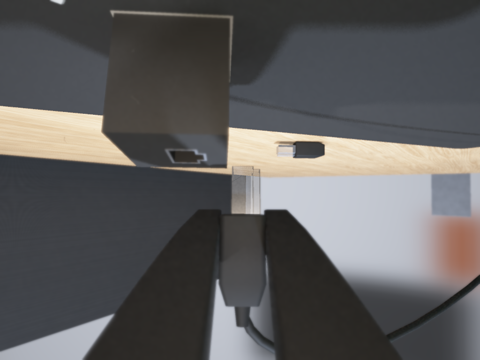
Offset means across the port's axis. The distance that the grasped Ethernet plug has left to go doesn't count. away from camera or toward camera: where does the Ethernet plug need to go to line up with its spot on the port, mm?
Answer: toward camera, 10.0 mm

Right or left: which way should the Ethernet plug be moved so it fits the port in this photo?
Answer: left

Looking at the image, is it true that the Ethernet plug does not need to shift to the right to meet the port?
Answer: Yes

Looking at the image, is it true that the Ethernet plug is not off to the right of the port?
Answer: No
